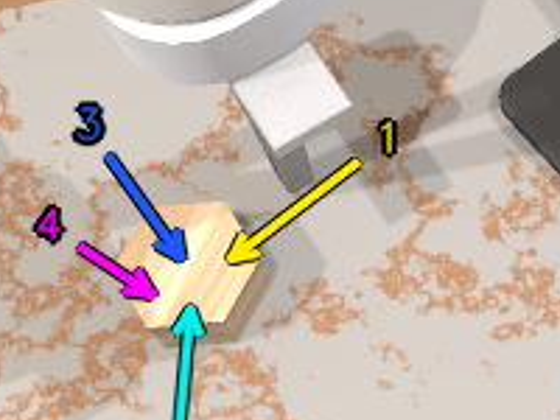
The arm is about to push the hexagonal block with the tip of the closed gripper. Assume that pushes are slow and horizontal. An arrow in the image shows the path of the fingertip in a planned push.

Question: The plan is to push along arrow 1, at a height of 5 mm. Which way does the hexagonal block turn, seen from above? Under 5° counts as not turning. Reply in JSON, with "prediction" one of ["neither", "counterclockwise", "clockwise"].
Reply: {"prediction": "neither"}

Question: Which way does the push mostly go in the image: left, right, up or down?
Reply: left

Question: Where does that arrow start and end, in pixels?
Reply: From [356, 163] to [232, 258]
